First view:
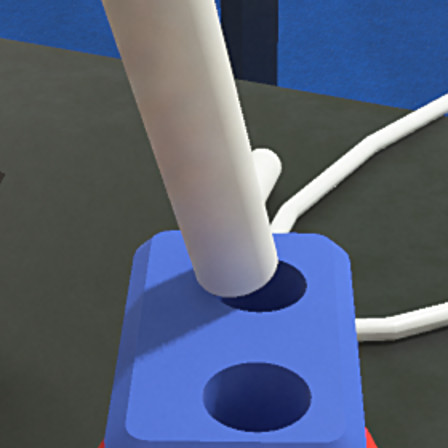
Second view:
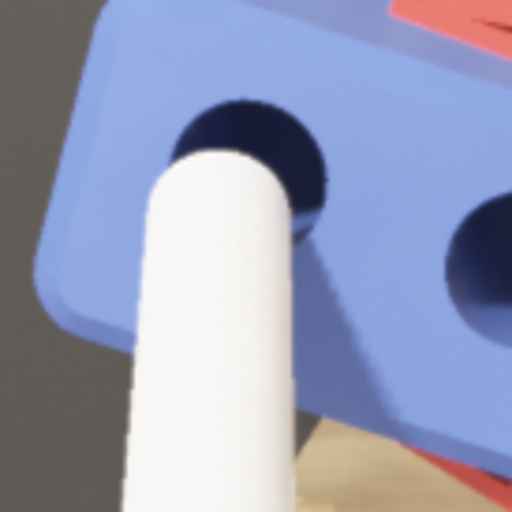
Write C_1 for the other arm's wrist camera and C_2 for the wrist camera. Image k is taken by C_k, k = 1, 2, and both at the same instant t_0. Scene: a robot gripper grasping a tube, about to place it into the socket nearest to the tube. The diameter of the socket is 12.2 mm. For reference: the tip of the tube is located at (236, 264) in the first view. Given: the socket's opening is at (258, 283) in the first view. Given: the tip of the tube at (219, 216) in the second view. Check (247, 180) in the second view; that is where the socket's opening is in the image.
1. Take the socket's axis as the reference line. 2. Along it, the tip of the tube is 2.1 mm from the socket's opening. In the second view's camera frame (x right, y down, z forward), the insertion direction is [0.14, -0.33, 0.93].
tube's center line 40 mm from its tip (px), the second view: (210, 492)
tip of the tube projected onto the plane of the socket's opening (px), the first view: (236, 278)

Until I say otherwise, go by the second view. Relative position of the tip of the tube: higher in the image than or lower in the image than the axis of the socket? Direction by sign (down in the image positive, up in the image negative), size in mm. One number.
2.4

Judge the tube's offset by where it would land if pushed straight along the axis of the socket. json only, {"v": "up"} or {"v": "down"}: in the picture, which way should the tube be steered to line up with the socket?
{"v": "up"}

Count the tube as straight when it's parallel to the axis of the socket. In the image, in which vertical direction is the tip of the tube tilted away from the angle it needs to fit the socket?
Up

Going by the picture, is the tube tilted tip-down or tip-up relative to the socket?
tip-up

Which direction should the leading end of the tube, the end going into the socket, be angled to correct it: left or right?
right

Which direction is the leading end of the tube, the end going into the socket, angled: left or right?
left
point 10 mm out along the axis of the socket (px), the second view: (222, 204)
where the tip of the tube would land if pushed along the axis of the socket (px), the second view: (224, 211)

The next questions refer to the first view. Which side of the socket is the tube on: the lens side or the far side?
the far side

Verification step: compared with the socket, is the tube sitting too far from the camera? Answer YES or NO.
YES
